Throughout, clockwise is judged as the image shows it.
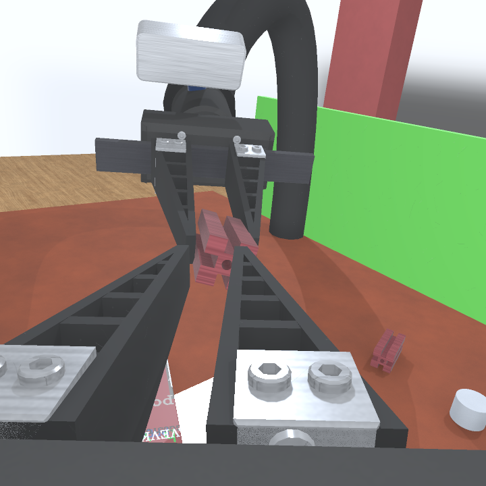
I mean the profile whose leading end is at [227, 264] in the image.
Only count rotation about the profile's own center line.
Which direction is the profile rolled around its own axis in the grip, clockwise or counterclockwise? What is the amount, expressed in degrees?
13° clockwise

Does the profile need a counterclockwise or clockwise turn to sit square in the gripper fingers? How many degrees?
13° counterclockwise
